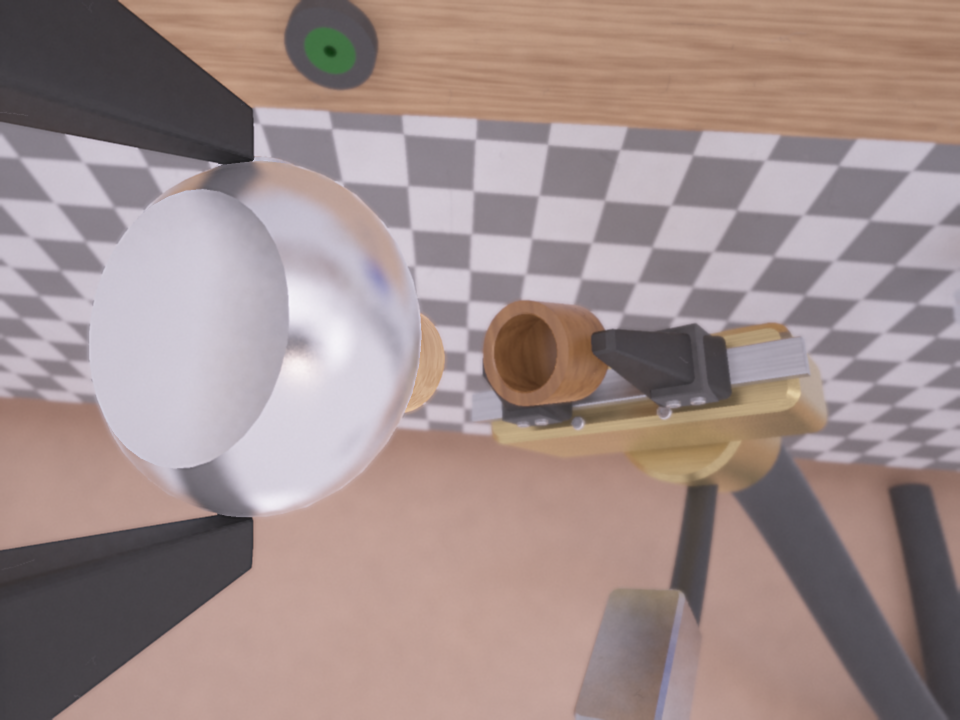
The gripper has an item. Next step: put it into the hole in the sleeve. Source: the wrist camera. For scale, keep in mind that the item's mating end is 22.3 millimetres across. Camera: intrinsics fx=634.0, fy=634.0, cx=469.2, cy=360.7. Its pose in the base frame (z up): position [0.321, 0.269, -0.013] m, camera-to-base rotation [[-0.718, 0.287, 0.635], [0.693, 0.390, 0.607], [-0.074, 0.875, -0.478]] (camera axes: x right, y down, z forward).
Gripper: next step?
Swing the item's rear end 5° toward the bottom of the picture and 16° away from the viewer, pivoting on its leading end. Shift the item 1.7 mm toward the top of the picture and 13.3 mm away from the viewer. Then push it straight in.

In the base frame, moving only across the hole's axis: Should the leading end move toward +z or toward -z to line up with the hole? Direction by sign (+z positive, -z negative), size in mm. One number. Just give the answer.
-4.9

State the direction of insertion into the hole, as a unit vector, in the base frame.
[0.00, 0.91, -0.42]

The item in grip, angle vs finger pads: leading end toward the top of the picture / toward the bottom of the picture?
Down

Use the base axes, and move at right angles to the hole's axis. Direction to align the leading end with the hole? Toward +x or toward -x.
+x

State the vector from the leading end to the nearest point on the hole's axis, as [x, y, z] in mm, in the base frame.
[12.3, -2.3, -4.9]

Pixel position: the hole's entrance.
[523, 352]

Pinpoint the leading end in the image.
[400, 360]

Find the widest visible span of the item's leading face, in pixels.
100

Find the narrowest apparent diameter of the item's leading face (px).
85

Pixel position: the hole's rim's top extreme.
[522, 313]

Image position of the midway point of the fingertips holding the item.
[245, 340]

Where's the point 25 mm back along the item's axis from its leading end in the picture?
[326, 349]

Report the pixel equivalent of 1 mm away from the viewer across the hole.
2.7

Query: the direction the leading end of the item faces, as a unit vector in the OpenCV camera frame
[0.43, 0.08, 0.90]

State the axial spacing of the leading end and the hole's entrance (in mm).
61.5

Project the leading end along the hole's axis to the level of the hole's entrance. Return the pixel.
[561, 358]

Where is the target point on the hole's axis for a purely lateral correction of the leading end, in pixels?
[360, 353]
